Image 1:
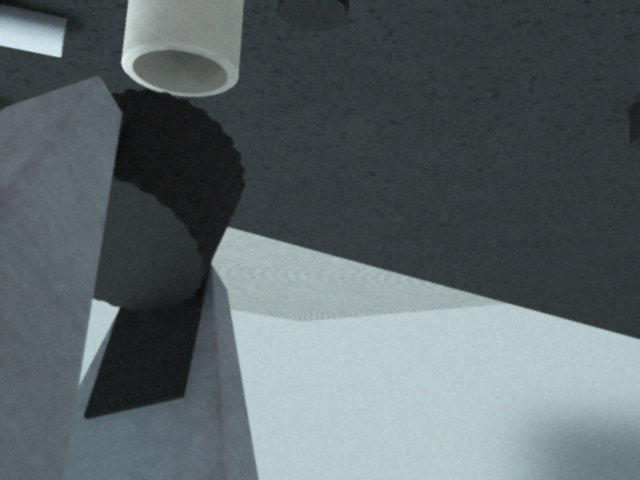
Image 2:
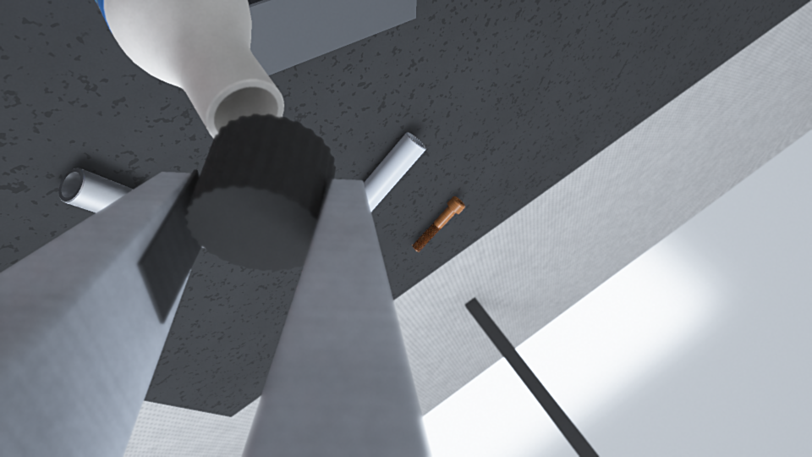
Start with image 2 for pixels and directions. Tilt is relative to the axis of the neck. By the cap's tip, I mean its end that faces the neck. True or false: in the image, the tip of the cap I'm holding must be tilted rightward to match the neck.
False
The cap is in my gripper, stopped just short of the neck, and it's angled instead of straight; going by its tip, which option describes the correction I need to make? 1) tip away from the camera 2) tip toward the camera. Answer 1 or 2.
2
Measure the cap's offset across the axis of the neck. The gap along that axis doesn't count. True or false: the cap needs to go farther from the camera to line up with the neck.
False
